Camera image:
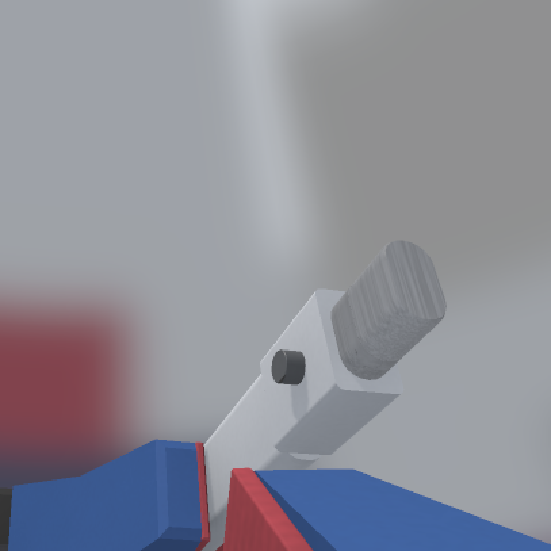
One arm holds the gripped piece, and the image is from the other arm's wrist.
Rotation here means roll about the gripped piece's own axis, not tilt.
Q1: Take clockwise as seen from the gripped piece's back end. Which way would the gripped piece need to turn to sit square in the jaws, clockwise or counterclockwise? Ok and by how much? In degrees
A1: 3° counterclockwise
